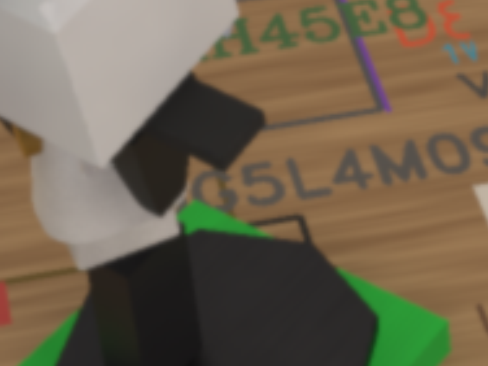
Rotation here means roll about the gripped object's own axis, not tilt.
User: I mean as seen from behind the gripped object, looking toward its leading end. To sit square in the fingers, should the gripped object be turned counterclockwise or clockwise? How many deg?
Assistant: 30° counterclockwise
